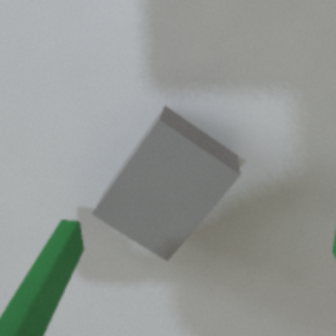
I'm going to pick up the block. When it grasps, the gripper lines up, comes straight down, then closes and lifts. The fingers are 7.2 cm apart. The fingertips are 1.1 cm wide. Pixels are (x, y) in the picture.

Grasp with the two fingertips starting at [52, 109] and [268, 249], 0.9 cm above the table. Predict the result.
It's held firmly, and lifts cleanly.
